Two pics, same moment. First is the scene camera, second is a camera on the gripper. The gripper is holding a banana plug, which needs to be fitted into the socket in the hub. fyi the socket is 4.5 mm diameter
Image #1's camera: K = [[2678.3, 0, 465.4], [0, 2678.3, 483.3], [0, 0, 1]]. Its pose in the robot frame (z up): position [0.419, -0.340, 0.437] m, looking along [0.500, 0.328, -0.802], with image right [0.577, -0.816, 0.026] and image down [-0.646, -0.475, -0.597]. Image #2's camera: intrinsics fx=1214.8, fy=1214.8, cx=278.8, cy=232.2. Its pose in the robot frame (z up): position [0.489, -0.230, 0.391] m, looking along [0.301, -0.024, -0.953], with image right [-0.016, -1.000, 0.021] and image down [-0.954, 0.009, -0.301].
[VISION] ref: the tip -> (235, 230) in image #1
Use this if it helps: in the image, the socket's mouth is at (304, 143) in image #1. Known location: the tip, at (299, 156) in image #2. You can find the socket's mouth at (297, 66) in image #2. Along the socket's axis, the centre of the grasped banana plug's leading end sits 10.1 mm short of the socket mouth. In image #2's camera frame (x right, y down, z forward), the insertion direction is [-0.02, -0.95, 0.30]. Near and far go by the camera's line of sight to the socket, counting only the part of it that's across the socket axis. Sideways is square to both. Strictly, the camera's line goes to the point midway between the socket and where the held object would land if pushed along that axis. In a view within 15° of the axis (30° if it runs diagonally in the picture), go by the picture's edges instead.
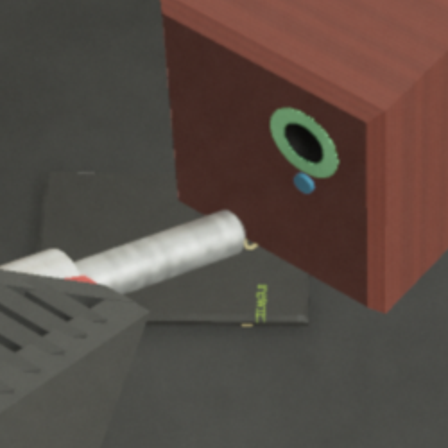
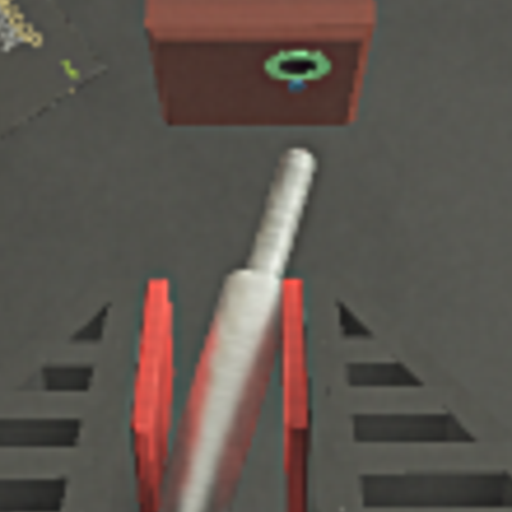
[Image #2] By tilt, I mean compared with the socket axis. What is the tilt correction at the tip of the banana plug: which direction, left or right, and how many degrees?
Left, 15°
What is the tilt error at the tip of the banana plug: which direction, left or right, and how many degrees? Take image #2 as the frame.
Right, 15°
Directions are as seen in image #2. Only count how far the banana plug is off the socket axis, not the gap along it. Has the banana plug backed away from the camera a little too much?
Yes
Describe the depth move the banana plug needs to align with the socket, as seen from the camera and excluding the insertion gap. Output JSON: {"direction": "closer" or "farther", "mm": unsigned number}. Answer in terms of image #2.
{"direction": "closer", "mm": 2.5}
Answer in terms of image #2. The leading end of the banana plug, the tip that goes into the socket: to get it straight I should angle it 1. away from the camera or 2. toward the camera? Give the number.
2
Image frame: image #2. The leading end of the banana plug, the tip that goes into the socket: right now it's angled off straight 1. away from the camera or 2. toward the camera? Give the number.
1
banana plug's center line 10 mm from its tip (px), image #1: (142, 263)
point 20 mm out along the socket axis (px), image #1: (161, 279)
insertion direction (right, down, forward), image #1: [0.58, -0.65, 0.50]
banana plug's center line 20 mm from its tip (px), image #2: (254, 305)
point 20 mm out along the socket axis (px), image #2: (301, 232)
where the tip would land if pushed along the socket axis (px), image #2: (297, 75)
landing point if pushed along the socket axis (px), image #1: (305, 162)
